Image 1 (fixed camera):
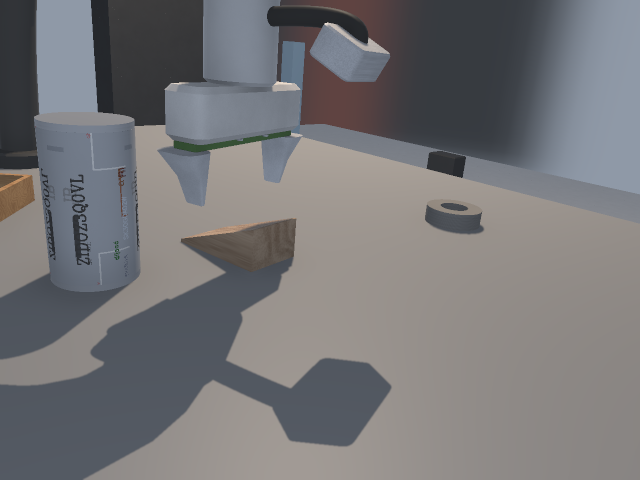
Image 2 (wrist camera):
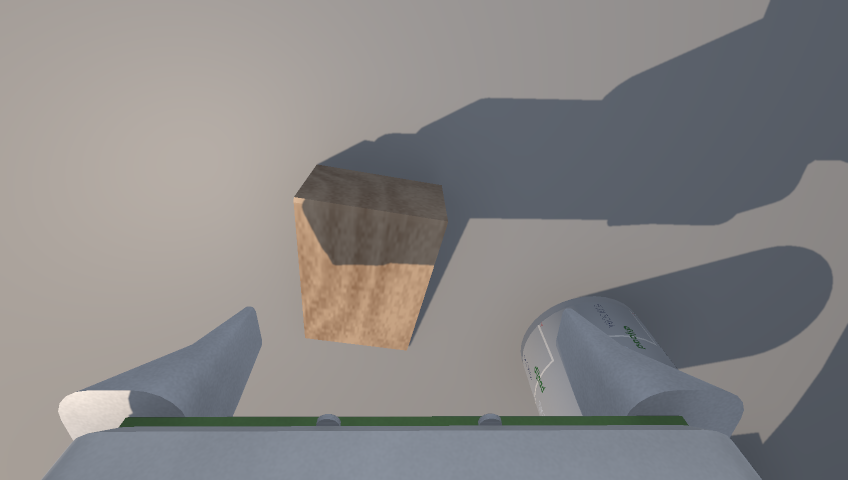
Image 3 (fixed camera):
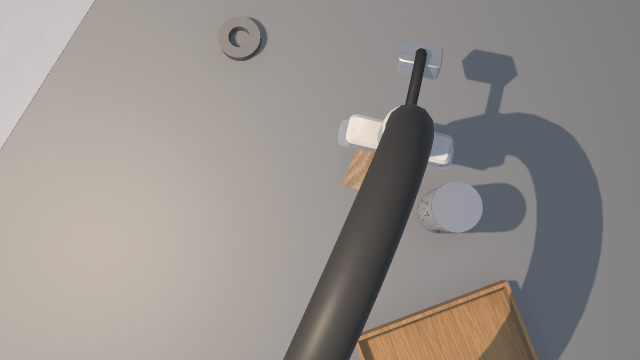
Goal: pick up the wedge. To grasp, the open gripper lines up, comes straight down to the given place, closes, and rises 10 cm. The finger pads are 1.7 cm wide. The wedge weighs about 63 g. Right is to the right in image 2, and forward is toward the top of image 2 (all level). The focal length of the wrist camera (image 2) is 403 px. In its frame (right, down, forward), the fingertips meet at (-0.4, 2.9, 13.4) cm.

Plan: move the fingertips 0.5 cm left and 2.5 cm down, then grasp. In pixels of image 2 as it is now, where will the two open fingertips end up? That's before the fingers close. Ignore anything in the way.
(267, 283) and (525, 285)

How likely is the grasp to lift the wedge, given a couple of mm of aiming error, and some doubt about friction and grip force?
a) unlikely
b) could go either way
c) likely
a
